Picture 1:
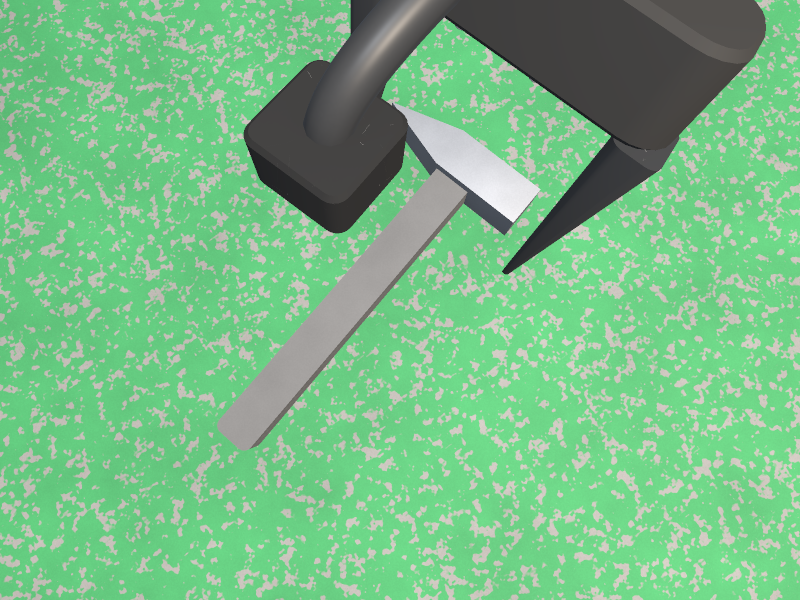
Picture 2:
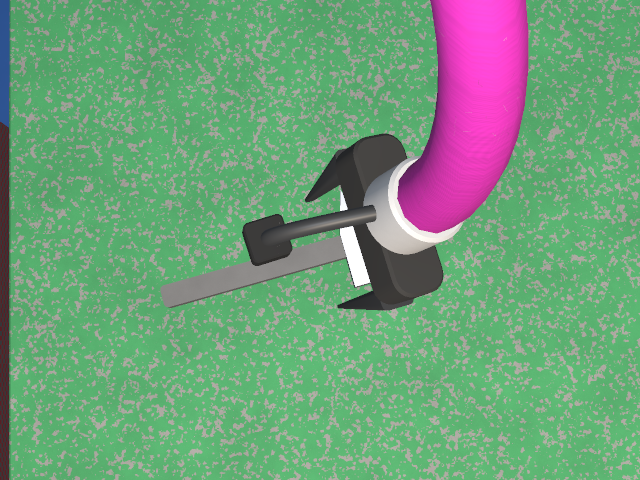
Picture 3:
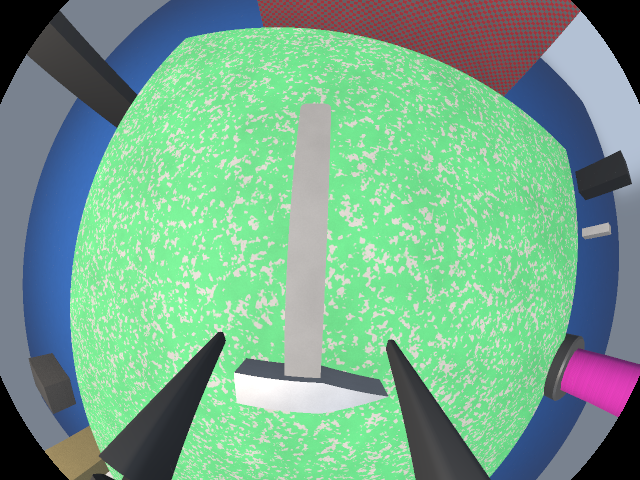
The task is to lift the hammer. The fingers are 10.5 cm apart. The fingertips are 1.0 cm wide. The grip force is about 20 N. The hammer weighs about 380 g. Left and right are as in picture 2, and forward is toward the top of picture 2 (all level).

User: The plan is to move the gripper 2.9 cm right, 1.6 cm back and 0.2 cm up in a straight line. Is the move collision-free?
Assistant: No.
